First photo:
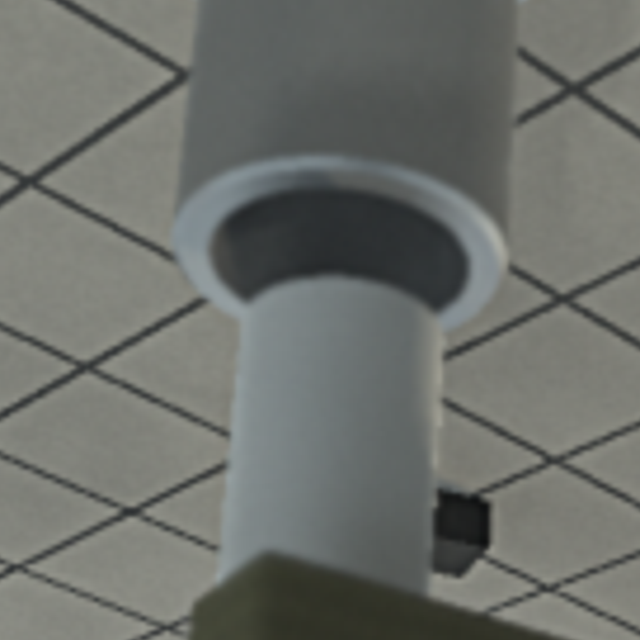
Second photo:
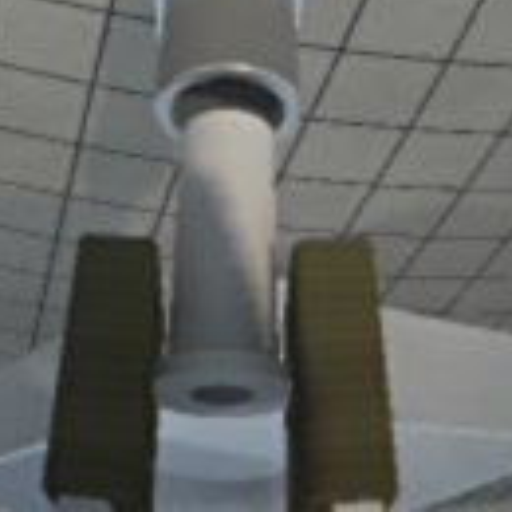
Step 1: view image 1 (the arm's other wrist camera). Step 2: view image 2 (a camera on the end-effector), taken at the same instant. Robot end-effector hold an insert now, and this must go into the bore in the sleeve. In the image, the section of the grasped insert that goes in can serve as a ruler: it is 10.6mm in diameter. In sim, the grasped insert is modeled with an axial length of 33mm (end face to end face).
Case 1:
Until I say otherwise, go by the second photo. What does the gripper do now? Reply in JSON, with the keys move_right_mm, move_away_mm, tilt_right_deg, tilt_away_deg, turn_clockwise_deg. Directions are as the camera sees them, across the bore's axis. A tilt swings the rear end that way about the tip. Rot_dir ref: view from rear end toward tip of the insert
{"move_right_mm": 0.0, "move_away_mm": 0.5, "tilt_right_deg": 0, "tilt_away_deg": 0, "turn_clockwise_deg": 0}
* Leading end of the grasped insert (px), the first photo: [342, 333]
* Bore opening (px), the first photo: [339, 263]
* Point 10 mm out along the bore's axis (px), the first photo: [326, 431]
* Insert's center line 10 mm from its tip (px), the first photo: [329, 505]
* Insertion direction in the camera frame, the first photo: [0.04, -0.92, 0.38]
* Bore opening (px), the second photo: [227, 113]
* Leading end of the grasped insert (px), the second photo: [227, 137]
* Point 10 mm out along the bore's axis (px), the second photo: [226, 179]
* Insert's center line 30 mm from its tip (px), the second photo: [222, 365]
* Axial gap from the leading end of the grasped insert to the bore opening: 4 mm
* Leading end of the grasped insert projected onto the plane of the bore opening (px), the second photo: [227, 111]
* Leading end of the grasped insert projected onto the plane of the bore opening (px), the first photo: [347, 266]
